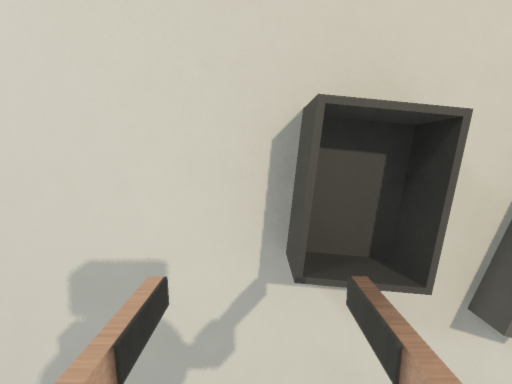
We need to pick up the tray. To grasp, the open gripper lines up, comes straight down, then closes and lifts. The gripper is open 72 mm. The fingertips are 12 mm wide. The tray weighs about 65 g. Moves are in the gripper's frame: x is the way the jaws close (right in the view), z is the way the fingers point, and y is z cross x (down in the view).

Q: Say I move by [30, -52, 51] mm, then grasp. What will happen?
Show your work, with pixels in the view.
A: Open fingertips: [245, 158] and [370, 158]
Their height above the table: 22 mm
Way in: clear.
The fingers overlap it by 18 mm from their tips.
Width at the pads: 4 mm
Once gripped, the pads press on it head-on.
Weight: about 65 g
Center of mass: [359, 193], 41 mm horizontally from the middle of where it's gripped
The pads can hold that.
Answer: It's held firmly, and lifts cleanly.
